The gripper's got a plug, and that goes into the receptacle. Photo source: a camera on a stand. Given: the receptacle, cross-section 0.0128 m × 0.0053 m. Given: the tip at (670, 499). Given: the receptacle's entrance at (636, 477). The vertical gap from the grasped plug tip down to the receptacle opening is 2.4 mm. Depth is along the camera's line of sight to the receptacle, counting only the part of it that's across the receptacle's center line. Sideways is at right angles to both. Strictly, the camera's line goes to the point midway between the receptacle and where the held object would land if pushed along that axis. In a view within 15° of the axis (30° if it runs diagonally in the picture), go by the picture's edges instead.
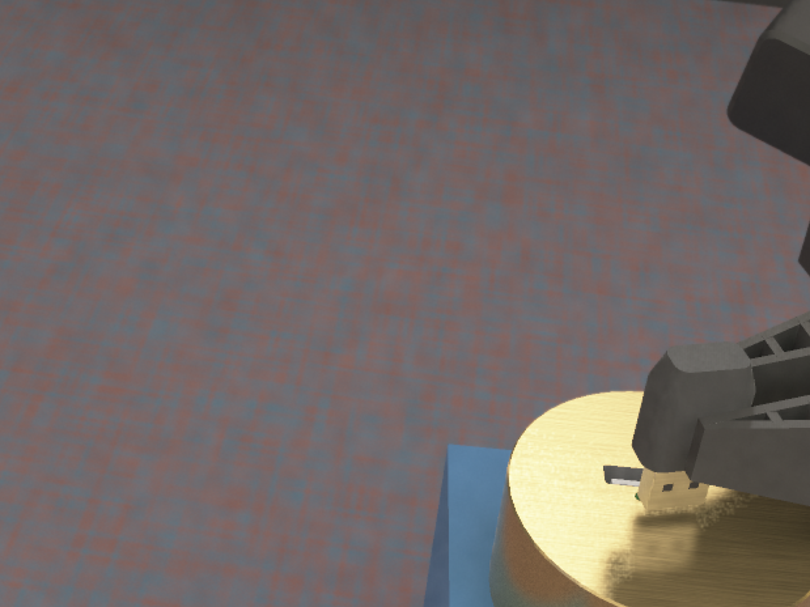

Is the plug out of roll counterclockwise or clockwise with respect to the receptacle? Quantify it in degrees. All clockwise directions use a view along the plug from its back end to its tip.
15 degrees counterclockwise
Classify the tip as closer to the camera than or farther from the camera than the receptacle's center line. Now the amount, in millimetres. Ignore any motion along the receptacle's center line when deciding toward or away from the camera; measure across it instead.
6.1 mm closer
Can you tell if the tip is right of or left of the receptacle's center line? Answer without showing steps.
right
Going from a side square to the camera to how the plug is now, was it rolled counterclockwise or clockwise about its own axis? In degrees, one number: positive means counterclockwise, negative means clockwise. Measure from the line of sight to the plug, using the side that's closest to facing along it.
33
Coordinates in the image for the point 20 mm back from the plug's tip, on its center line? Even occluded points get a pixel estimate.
(691, 420)
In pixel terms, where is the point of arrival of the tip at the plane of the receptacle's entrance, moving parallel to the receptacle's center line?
(667, 508)
